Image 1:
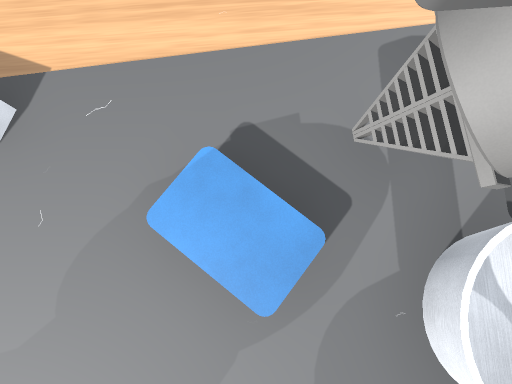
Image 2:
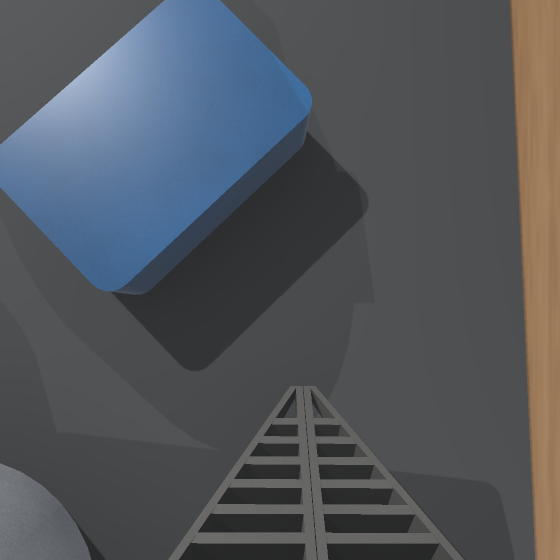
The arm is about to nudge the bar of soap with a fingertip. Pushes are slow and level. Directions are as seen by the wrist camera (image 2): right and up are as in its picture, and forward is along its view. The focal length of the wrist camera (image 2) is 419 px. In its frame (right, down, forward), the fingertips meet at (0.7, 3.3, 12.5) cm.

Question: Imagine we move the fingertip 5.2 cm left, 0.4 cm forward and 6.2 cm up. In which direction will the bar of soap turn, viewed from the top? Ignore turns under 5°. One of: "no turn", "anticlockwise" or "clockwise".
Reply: clockwise

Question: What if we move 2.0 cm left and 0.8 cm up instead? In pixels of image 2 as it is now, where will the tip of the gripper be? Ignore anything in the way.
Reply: (235, 363)

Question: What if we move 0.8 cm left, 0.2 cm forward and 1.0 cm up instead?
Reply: (274, 357)

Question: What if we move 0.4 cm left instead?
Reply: (288, 391)

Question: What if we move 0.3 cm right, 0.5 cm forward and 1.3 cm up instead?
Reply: (312, 346)
